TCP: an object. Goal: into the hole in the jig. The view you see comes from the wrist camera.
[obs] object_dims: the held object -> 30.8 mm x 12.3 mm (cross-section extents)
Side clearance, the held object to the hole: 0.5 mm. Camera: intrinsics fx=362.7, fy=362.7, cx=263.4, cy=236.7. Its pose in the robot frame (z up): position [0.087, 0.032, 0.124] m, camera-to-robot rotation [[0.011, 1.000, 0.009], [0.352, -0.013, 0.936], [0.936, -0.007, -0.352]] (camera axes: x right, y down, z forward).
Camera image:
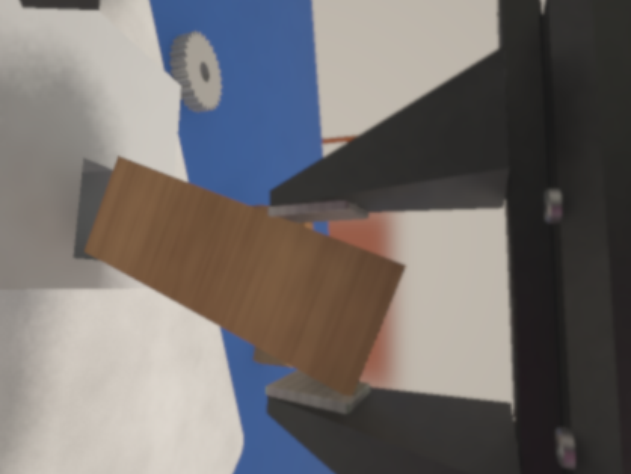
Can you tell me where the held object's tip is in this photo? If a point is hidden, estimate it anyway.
[116, 207]
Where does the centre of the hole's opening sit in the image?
[95, 211]
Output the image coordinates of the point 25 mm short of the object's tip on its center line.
[176, 235]
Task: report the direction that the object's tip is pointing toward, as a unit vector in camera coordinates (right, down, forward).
[-0.85, -0.35, 0.38]
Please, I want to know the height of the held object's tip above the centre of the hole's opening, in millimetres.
9
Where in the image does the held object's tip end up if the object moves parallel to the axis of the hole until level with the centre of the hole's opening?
[94, 208]
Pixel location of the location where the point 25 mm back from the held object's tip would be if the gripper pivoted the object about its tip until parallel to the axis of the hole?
[184, 204]
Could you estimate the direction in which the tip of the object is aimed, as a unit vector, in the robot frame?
[-0.36, 0.06, -0.93]
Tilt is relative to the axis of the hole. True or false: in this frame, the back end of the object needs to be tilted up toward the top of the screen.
True
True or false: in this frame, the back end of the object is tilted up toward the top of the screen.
False
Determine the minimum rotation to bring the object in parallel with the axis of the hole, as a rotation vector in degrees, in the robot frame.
[-4, -21, 0]
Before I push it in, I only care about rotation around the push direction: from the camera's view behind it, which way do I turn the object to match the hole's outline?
Clockwise
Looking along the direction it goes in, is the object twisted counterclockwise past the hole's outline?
Yes.
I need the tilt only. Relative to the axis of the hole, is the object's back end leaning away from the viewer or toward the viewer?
toward
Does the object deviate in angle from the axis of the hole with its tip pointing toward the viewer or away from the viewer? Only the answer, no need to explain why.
away
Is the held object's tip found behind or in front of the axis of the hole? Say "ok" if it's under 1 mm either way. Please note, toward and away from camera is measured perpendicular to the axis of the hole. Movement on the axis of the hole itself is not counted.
ok
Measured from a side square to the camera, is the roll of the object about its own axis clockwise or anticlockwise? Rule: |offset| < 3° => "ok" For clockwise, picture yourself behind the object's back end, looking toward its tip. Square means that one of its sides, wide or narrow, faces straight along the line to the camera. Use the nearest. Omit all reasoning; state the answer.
anticlockwise
